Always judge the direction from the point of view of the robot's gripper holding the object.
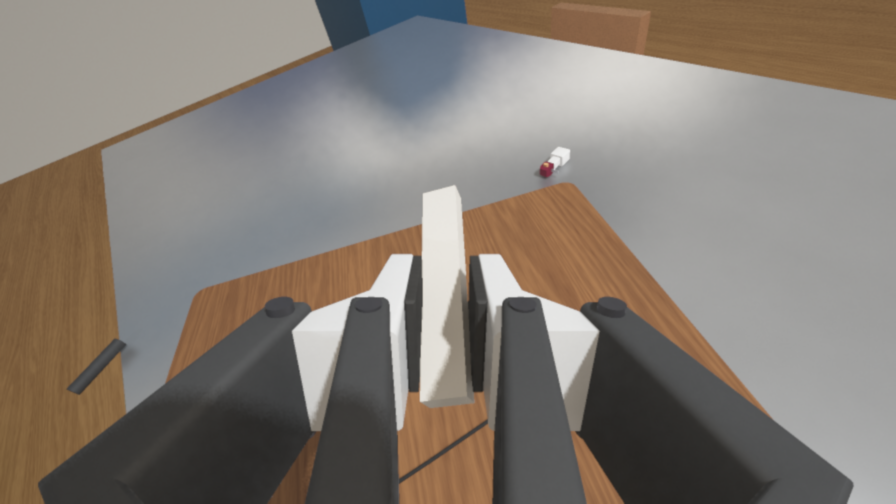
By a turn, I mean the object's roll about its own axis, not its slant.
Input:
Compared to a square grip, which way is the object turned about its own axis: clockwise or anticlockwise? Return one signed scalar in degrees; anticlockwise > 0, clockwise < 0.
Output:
19
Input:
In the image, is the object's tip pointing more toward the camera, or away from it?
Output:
Away
